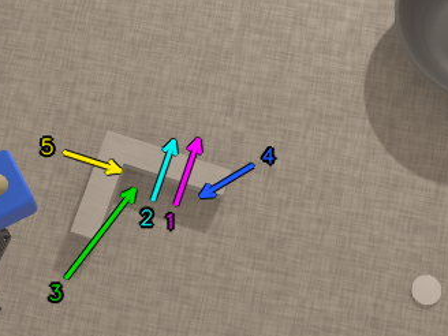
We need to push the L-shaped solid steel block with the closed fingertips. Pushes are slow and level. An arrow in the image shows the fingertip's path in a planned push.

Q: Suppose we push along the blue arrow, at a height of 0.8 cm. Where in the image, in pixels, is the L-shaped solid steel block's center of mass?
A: (139, 177)

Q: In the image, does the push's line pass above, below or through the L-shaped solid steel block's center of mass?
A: Below it

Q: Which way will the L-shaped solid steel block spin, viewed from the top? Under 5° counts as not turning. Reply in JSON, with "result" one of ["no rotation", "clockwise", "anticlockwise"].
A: {"result": "clockwise"}
